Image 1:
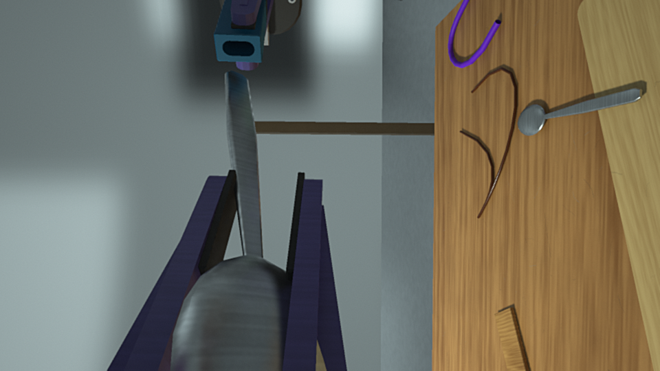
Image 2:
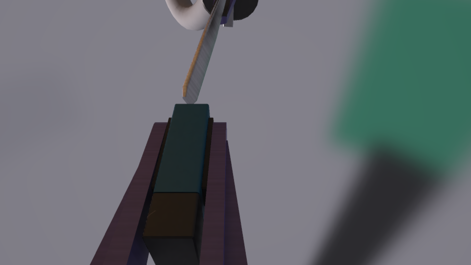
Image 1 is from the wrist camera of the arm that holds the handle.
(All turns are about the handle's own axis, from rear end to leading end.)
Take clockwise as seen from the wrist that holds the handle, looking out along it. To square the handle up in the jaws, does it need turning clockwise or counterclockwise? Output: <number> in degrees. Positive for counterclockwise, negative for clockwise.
25.8
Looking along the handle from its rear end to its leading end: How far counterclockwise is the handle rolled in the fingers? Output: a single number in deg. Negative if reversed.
-25.8
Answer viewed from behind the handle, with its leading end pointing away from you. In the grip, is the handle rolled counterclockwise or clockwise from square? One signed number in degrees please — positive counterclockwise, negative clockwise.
-25.8
